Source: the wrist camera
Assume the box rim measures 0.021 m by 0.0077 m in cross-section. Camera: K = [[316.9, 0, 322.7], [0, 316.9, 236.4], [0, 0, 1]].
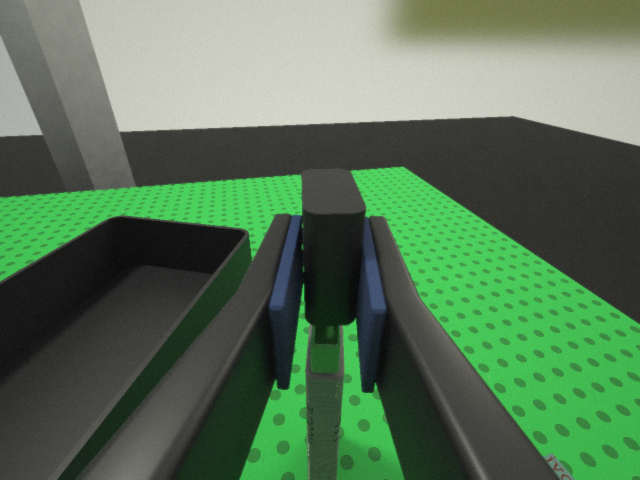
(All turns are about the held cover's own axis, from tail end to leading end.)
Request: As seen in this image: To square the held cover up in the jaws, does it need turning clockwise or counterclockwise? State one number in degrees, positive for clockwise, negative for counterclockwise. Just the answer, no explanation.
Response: 6
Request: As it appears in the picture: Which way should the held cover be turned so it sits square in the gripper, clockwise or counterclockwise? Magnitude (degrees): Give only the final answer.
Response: 6° clockwise
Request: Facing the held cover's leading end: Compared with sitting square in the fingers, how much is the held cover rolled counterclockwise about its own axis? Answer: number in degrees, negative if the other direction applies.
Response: -6
